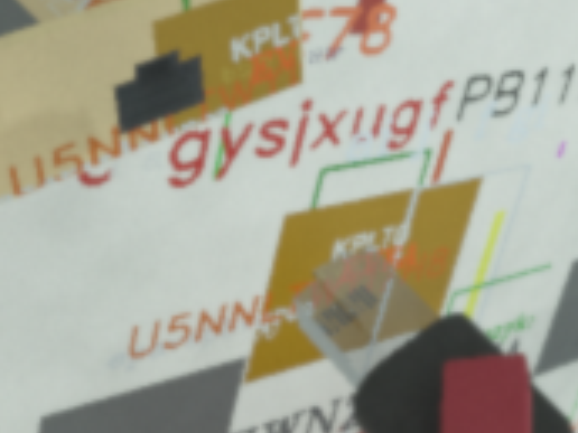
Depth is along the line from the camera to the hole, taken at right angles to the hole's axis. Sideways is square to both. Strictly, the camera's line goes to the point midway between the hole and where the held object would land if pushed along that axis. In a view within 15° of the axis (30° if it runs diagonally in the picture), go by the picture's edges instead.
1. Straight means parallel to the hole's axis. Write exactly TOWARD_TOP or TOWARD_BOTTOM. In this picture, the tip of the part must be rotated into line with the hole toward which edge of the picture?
TOWARD_BOTTOM

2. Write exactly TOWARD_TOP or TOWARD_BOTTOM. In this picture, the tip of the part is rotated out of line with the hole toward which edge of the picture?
TOWARD_TOP

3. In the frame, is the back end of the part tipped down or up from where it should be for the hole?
down

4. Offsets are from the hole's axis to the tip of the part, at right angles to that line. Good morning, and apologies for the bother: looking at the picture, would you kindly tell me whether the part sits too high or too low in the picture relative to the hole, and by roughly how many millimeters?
Too low, by 2.0 mm

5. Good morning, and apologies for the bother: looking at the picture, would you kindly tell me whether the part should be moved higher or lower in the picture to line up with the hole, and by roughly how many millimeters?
Higher, by 2.0 mm

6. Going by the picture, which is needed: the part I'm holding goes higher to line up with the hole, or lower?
higher

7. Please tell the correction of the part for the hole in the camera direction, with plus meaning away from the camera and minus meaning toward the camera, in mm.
-4.6 mm

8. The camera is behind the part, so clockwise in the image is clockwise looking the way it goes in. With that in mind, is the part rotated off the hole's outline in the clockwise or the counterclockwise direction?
It's rotated off in the counterclockwise direction.

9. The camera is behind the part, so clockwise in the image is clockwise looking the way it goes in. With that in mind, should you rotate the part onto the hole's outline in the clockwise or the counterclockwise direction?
Rotate it in the clockwise direction.

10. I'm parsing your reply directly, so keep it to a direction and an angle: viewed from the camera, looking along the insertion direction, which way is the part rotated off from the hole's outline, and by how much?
counterclockwise 10.9°

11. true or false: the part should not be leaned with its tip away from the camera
false

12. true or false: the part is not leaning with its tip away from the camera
true
